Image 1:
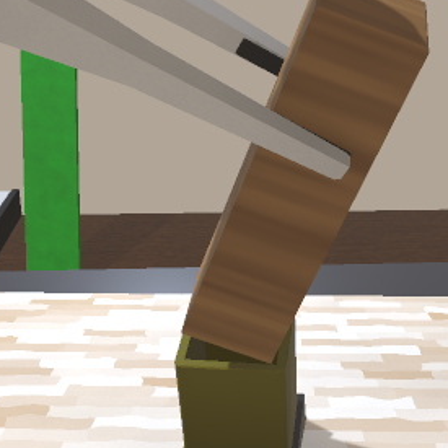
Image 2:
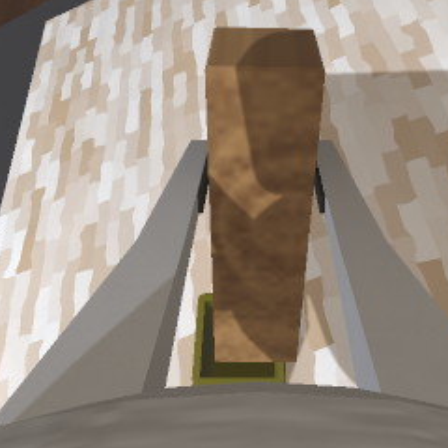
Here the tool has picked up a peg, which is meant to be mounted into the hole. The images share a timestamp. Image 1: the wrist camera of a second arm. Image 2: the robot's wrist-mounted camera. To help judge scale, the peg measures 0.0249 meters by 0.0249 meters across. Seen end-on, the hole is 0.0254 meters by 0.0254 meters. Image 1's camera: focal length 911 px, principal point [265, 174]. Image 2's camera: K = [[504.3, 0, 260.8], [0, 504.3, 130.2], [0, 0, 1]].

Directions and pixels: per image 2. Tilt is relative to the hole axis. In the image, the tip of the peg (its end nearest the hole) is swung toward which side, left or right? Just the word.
left
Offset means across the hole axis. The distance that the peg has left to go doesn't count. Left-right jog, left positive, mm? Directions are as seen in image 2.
5.7 mm
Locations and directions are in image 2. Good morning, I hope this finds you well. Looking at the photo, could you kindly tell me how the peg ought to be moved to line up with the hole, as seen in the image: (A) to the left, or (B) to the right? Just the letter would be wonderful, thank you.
A
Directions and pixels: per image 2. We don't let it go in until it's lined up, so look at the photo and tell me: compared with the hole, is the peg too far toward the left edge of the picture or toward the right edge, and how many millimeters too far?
Toward the right edge, 5.7 mm
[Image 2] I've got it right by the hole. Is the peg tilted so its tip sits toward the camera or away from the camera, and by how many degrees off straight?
Tip toward the camera, 21°
